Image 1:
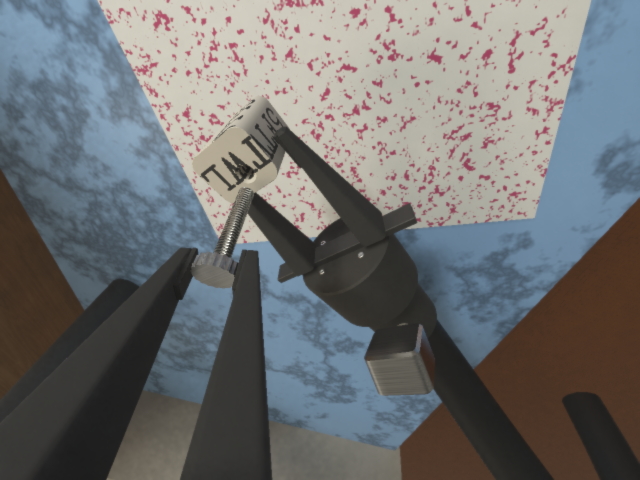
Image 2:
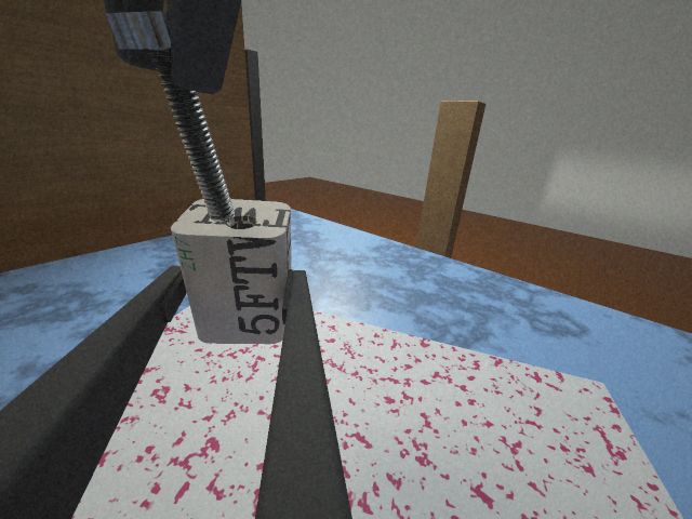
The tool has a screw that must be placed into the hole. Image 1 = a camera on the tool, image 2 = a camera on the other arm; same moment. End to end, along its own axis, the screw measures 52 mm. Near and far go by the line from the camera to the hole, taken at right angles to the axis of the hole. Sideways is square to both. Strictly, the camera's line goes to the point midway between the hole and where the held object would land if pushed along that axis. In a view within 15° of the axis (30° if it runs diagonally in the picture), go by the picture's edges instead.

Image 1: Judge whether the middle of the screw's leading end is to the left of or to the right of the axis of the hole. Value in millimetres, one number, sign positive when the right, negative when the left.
4.4
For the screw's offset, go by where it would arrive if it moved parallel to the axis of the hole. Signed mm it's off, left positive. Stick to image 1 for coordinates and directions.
-4.4 mm
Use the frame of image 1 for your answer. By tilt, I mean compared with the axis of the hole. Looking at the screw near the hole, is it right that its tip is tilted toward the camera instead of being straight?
Yes
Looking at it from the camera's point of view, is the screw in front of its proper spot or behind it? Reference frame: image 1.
behind
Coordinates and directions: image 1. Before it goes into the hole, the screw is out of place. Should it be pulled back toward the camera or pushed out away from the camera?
Pulled back
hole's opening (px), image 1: [245, 174]
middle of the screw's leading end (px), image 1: [246, 192]
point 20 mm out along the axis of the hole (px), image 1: [234, 195]
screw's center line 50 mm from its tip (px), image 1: [215, 273]
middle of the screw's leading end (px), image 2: [222, 215]
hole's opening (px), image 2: [241, 222]
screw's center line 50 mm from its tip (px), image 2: [157, 21]
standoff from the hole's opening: 5.3 mm
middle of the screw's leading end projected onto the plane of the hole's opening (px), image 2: [224, 230]
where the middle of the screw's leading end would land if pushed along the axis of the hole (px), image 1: [249, 186]
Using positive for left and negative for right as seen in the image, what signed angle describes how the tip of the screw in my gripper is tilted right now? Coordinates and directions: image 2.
-8.9°
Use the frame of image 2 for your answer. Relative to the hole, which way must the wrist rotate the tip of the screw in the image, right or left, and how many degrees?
Left, 8.9 degrees
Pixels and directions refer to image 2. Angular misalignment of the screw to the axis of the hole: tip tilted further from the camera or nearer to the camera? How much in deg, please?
further, 4.0°
